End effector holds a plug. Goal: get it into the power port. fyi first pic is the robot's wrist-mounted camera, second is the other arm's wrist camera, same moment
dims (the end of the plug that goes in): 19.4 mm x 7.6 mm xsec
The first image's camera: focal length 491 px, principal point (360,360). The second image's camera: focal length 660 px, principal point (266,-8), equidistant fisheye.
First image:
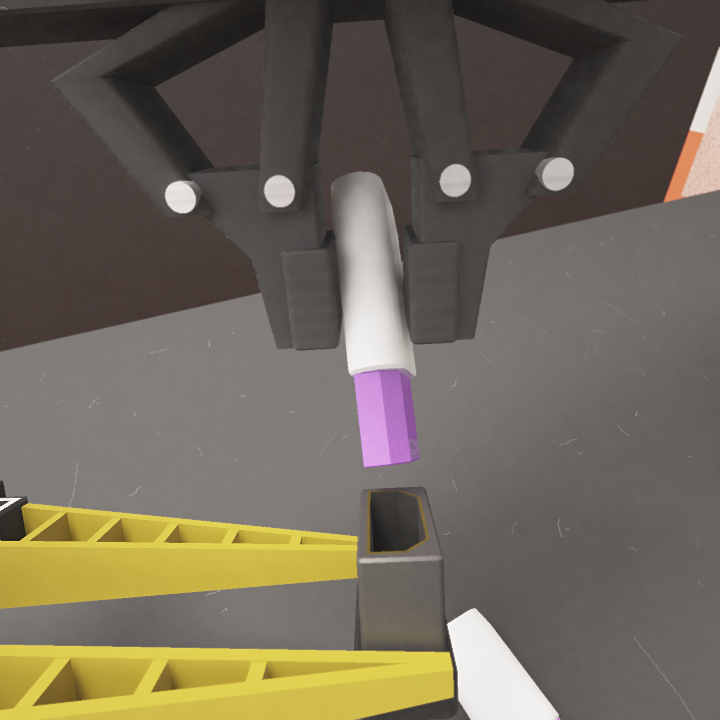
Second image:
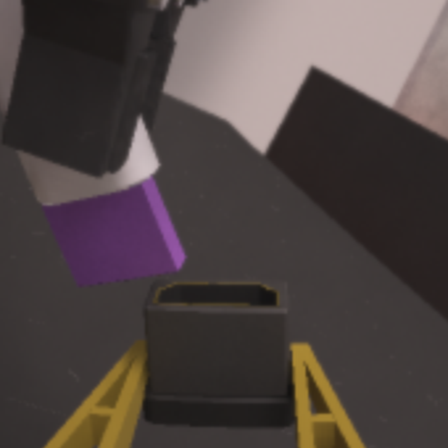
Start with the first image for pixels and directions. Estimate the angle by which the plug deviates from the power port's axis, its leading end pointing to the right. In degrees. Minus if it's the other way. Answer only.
4.5
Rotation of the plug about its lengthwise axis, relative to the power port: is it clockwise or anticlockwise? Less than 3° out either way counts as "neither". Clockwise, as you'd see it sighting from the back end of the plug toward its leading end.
clockwise
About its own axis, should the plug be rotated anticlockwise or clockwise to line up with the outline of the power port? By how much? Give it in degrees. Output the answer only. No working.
anticlockwise, 10.5°
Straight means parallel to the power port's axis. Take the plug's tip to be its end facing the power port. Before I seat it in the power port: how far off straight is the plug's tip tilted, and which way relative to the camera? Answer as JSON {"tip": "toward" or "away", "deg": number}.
{"tip": "toward", "deg": 18.5}
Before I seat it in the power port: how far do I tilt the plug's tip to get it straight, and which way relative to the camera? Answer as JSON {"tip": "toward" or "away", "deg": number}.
{"tip": "away", "deg": 18.5}
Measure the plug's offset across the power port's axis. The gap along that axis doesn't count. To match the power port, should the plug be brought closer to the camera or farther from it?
Closer
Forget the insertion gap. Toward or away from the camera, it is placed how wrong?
Too far away from the camera
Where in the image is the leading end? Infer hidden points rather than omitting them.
(395,462)
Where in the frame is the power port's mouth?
(395,517)
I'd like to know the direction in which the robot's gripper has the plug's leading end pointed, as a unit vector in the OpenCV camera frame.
[0.11, 0.98, -0.17]
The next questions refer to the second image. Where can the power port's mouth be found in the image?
(217,294)
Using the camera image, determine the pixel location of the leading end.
(134,269)
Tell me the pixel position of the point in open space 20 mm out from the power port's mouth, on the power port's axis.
(215,184)
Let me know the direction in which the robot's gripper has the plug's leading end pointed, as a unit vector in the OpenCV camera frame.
[0.32, 0.95, 0.07]
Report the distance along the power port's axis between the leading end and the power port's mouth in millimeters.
3.7 mm
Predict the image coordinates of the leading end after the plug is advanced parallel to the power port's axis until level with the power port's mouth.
(135,288)
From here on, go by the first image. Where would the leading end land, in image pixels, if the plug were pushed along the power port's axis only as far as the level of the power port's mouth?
(396,481)
